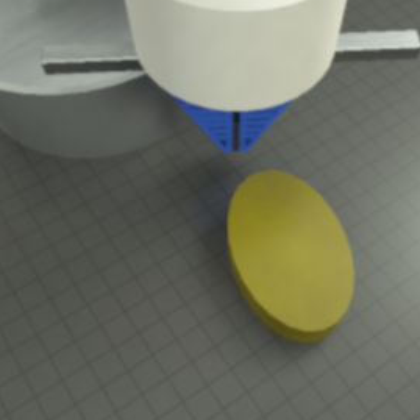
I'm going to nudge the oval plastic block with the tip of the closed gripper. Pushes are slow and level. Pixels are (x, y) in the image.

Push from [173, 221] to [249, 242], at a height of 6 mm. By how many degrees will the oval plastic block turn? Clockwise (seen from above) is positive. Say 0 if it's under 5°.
0
